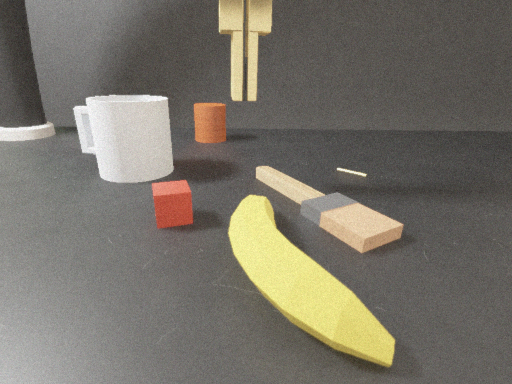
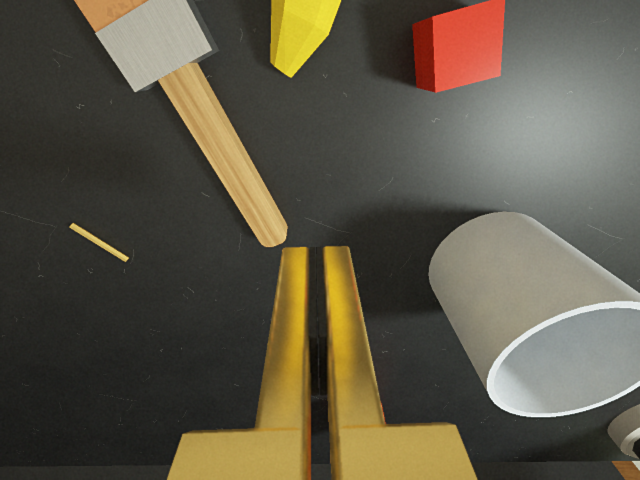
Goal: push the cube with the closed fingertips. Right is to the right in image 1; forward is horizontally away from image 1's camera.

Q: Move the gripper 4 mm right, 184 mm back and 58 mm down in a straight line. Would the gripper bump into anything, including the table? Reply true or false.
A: false
